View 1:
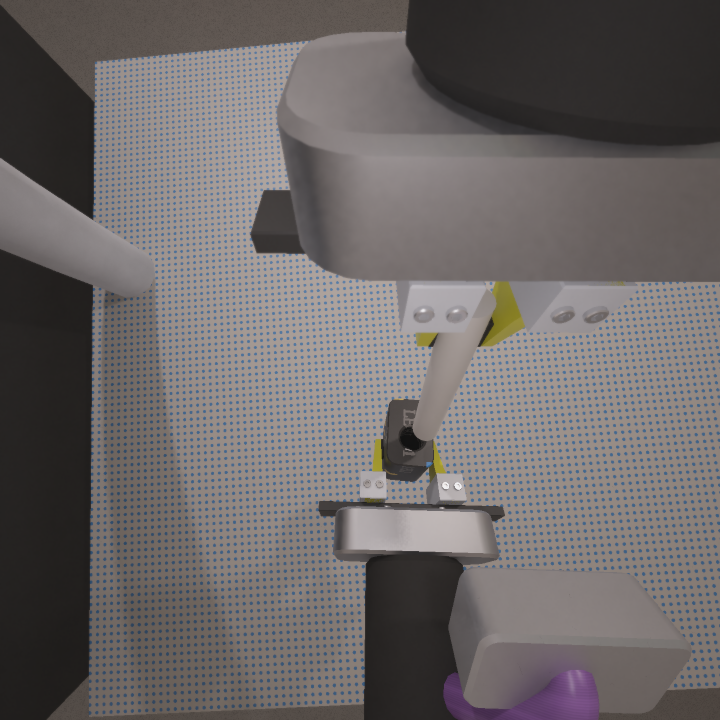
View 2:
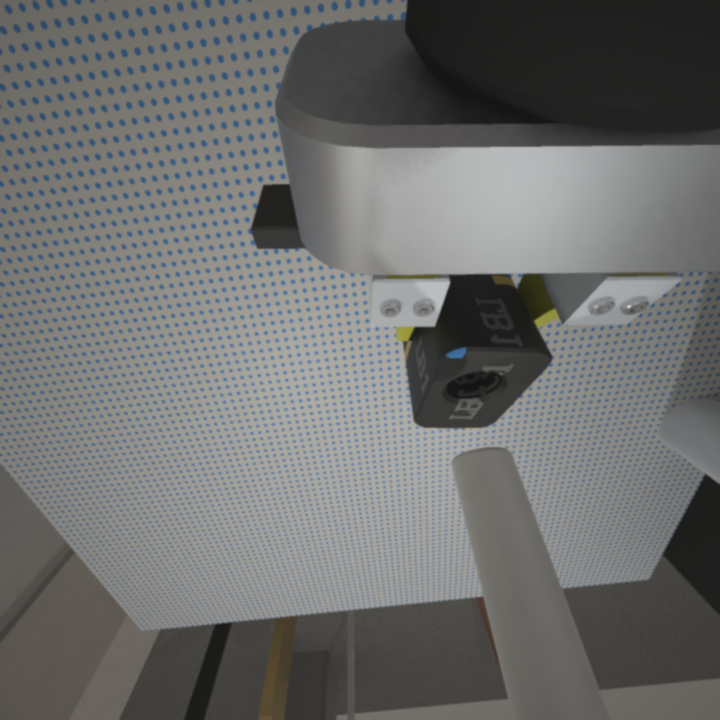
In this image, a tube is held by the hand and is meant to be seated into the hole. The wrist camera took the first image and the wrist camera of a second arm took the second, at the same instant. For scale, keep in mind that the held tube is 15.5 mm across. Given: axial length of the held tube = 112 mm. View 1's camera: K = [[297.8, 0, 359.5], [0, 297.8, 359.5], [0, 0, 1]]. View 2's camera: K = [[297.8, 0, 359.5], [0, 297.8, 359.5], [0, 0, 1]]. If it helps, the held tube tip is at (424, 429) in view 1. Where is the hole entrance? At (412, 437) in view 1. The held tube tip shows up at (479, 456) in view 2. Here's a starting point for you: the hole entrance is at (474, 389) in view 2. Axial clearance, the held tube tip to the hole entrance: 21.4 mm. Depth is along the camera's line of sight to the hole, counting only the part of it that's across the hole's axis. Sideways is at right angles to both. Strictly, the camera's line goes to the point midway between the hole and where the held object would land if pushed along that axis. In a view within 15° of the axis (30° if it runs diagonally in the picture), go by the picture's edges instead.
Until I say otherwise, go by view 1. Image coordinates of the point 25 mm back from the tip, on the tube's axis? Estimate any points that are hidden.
(430, 412)
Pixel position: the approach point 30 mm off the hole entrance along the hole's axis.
(420, 422)
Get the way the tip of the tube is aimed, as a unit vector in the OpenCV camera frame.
[0.05, 0.56, 0.83]
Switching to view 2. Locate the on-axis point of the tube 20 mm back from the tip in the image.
(506, 544)
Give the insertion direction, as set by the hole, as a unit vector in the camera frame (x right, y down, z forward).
[-0.02, -0.79, 0.61]
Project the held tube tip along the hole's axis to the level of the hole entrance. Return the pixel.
(461, 387)
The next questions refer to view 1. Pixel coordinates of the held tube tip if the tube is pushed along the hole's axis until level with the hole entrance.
(418, 439)
